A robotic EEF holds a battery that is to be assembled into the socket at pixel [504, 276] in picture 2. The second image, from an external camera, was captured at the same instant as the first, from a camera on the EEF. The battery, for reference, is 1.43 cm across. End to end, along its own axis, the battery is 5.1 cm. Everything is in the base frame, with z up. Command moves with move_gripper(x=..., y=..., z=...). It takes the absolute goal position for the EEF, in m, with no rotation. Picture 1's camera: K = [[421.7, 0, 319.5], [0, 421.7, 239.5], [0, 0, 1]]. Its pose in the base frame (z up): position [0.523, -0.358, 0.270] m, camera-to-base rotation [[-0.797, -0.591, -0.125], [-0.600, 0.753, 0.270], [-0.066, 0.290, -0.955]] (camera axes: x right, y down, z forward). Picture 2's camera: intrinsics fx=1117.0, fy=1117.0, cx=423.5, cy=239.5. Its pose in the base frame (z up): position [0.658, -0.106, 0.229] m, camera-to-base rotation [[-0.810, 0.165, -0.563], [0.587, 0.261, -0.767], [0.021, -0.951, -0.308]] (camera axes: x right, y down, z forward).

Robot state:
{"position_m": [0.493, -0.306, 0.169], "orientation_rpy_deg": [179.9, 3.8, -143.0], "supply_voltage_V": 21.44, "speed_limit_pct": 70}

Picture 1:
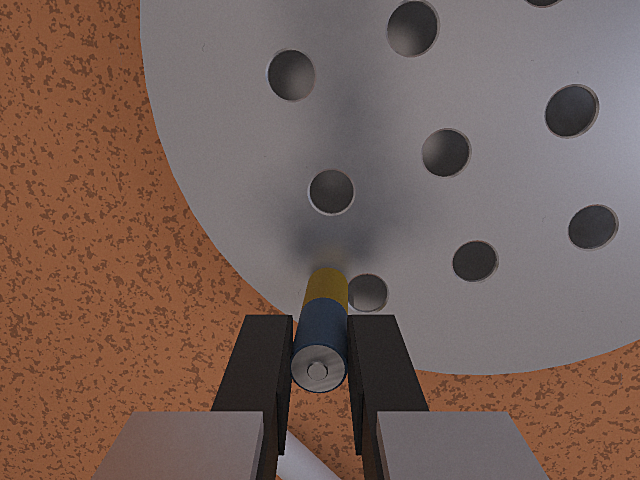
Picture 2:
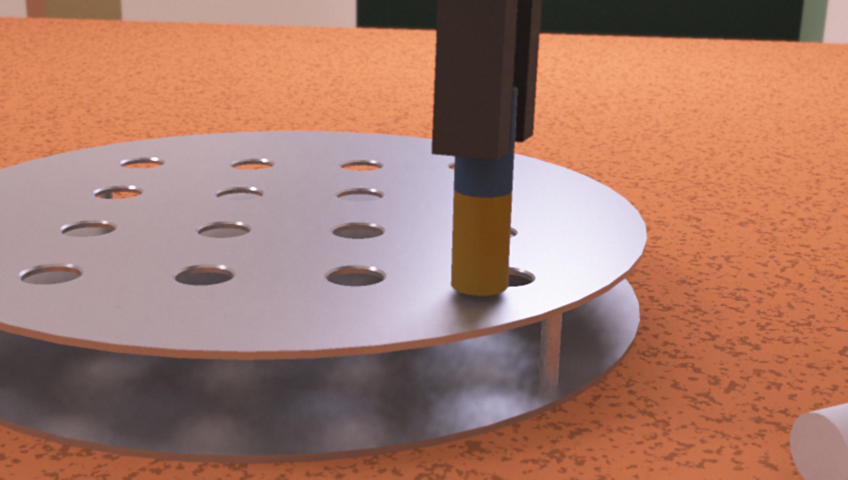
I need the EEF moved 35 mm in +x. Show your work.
Now at [0.493, -0.306, 0.169]
Move by [0.035, 0.000, 0.000]
x: 0.493 + 0.035 = 0.528
y: -0.306 + 0.000 = -0.306
z: 0.169 + 0.000 = 0.169
So: move_gripper(x=0.528, y=-0.306, z=0.169)
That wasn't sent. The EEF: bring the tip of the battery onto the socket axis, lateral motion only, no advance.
move_gripper(x=0.480, y=-0.312, z=0.169)
